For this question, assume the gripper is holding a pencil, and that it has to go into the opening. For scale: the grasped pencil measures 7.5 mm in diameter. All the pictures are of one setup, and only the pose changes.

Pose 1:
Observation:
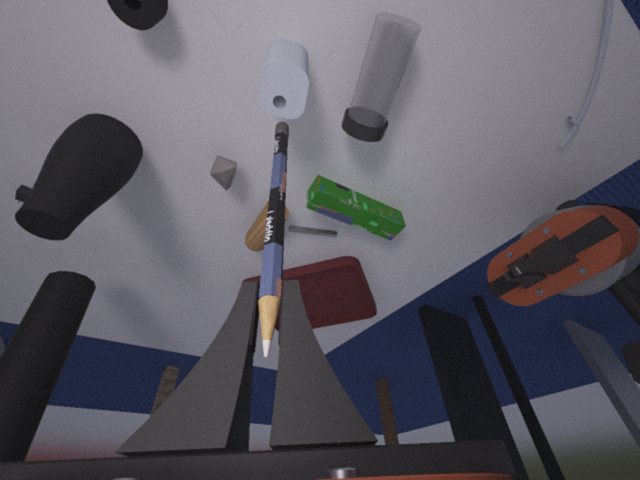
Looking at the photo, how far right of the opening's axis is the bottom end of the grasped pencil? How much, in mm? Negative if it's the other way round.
3.3

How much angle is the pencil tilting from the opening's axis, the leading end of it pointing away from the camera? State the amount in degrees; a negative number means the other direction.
4

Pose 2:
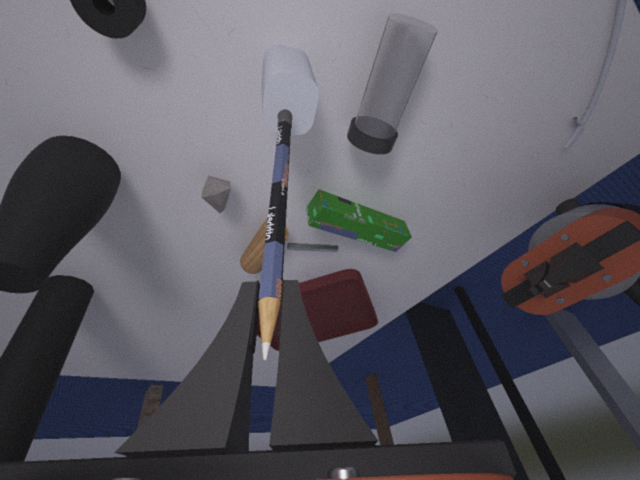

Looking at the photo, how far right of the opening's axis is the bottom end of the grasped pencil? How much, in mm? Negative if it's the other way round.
0.4

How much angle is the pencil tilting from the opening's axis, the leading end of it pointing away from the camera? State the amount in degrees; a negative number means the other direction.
0

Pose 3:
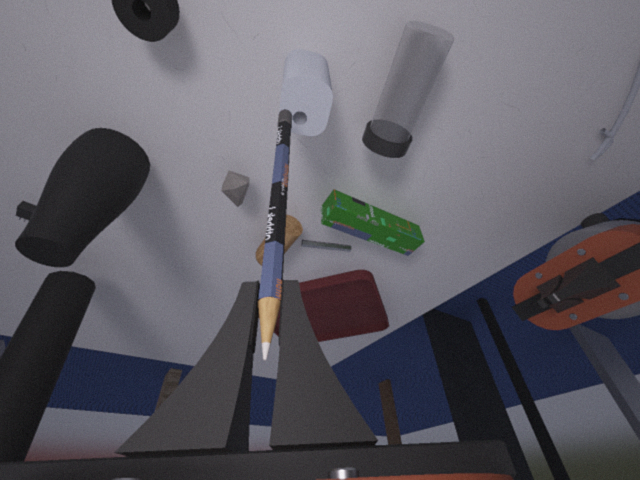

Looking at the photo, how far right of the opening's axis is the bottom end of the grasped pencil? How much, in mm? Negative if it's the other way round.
-8.1

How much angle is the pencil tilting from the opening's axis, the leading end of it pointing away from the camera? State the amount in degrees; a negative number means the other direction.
0

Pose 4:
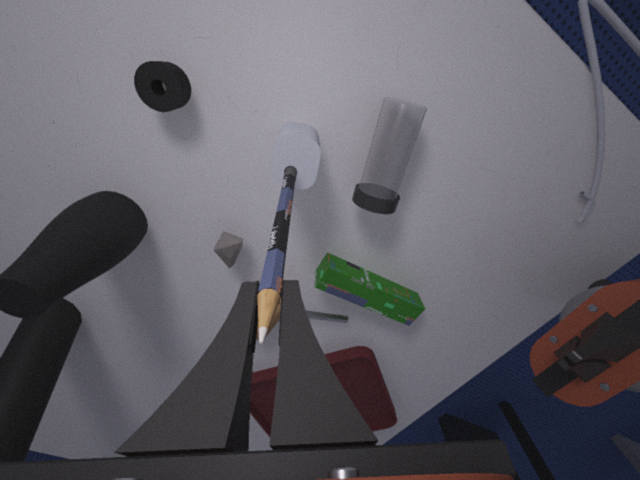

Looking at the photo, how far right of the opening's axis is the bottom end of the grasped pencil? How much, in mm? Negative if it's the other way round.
0.1

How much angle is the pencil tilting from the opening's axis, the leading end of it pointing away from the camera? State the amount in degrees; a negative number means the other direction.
0

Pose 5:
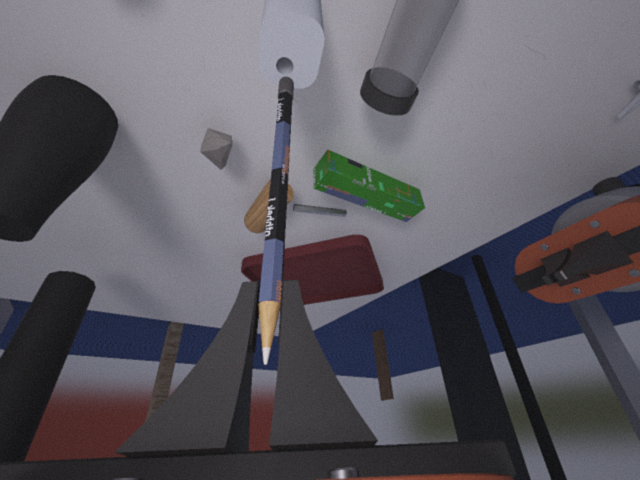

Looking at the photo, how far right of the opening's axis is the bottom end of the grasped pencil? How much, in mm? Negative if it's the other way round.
1.2

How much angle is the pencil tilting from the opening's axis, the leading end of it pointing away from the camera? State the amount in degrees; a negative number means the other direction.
-1

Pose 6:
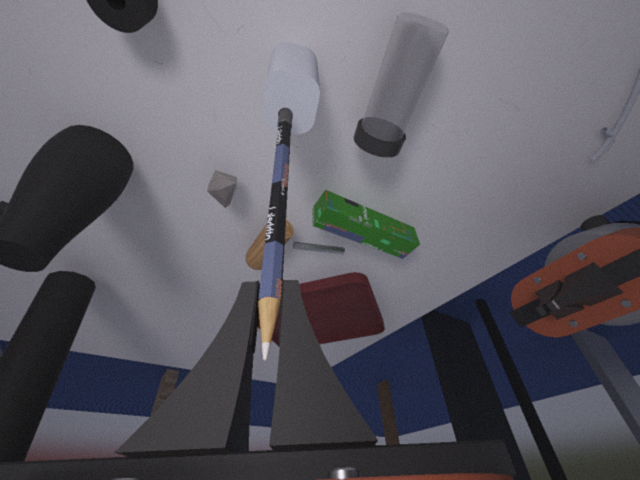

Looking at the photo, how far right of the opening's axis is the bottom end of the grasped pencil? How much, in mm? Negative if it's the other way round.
0.0

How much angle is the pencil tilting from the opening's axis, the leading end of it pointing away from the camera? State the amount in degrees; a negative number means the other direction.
0

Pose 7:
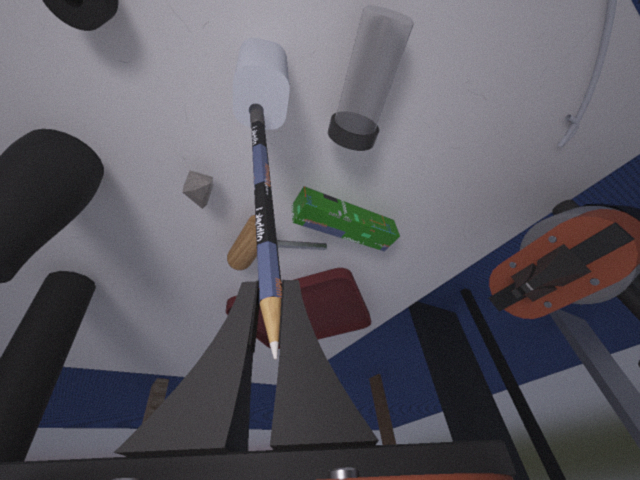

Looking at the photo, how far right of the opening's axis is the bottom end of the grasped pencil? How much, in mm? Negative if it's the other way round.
0.5

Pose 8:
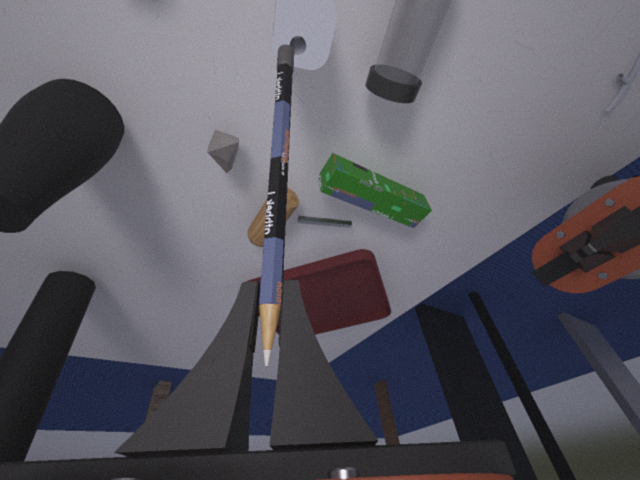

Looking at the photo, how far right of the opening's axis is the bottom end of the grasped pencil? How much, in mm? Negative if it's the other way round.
-5.9

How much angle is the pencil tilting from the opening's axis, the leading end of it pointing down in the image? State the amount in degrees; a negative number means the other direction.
-18
